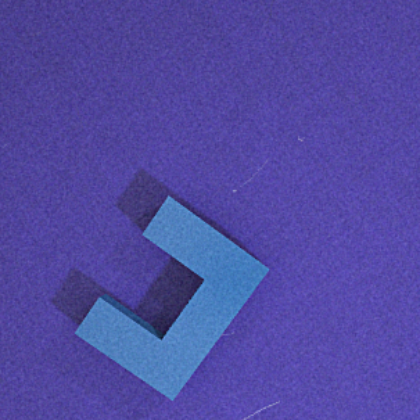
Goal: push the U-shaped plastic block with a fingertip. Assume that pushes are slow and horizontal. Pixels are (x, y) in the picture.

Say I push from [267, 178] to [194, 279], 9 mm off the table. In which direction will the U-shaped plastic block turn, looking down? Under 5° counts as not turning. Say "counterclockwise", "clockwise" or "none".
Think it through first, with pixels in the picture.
In the picture, it goes mostly down.
The center of mass is at [179, 305].
The push's line passes through the center of mass.
Pushing down, through the center of mass, slides it with almost no turn.
Answer: none
